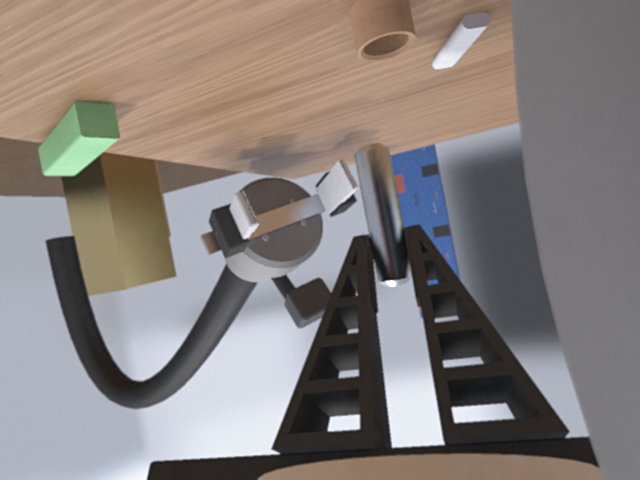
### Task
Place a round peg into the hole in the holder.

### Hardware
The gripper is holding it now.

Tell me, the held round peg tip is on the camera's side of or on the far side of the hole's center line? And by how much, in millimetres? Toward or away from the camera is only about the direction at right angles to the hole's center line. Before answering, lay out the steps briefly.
Tip at [370, 146], hole at [386, 47]
Gap along the axis ≈ 29.3 mm
Pushed straight in, it lands at [354, 61]
Its miss has a component of 5.1 px away from the camera
Scale that way ≈ 1.26 px/mm
Offset = 5.1 / 1.26 = 4.0 mm
Answer: 4.0 mm to the far side
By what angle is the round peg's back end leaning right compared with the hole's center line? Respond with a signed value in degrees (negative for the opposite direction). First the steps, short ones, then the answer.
Tip at [370, 146]
30 mm back along its center line: [386, 233]
If it were straight, that would be at [386, 233]
The difference has a component of 0.1 px left
At about 2.97 px/mm, that's 0.1 / 2.97 = 0.0 mm
Its back end leans asin(0.0 / 30) = 0° that way
Answer: 0
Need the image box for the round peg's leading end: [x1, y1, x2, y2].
[358, 143, 382, 149]
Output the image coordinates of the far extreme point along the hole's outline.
[387, 56]
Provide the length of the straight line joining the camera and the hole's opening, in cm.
14.1 cm
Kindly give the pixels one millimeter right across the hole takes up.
3.2
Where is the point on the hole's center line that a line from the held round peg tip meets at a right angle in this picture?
[403, 136]
